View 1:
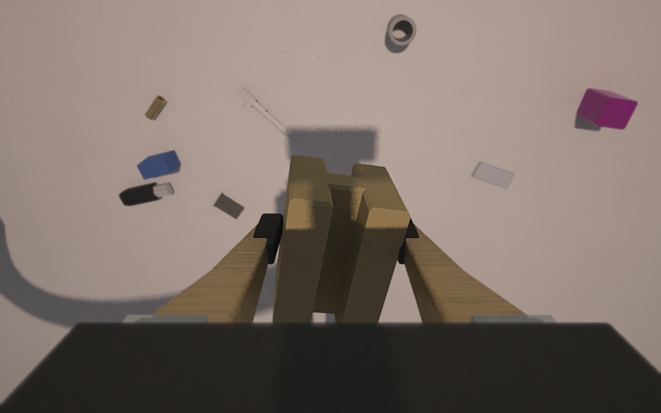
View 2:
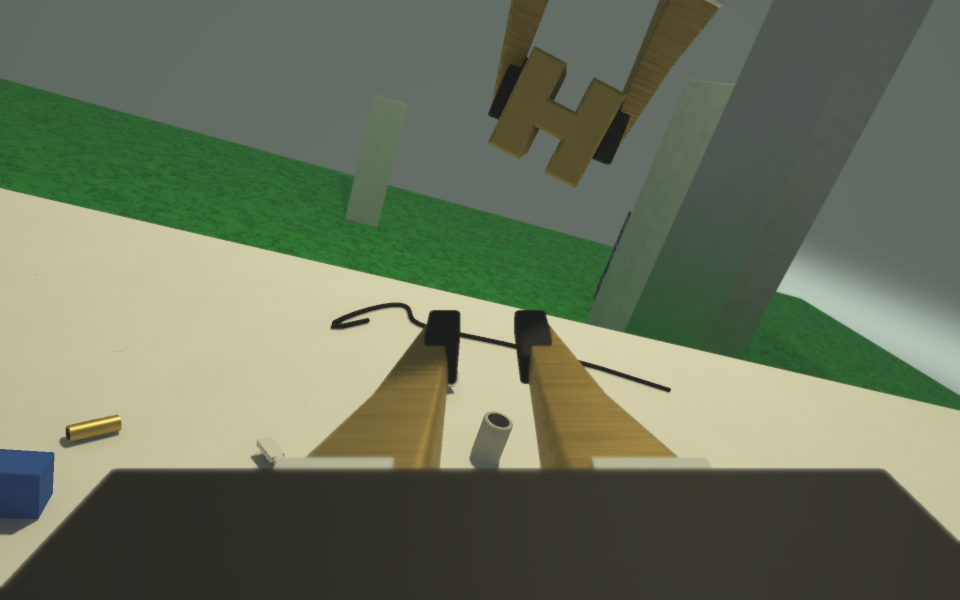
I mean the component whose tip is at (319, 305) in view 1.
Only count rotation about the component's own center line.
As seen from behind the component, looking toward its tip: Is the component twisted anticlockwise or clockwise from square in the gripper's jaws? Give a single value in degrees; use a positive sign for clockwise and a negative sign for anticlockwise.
-4
